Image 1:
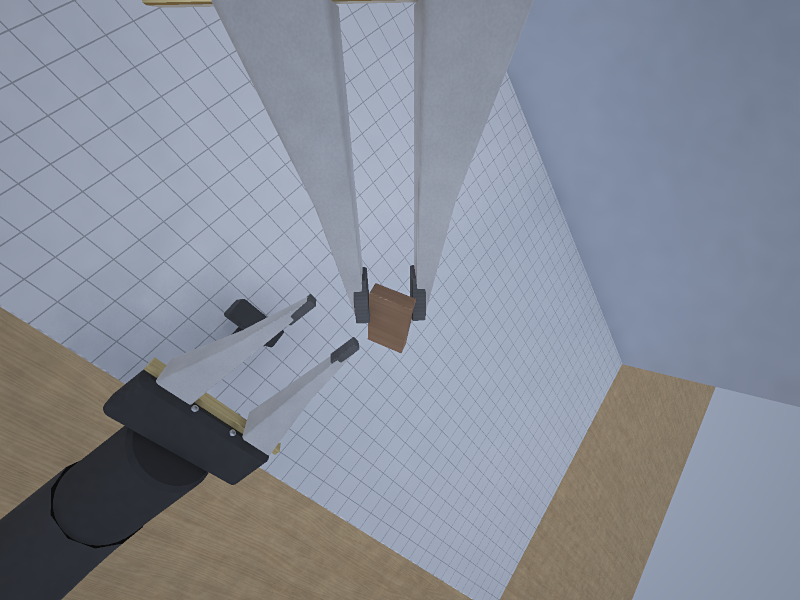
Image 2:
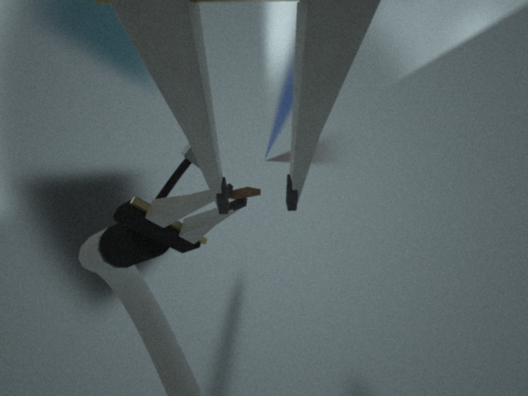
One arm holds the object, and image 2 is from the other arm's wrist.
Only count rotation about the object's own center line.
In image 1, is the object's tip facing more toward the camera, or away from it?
away

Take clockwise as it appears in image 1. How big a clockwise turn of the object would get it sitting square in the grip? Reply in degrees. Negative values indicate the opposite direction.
-26

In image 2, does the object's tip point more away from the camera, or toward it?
toward

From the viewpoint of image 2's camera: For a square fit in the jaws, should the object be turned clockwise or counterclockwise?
clockwise
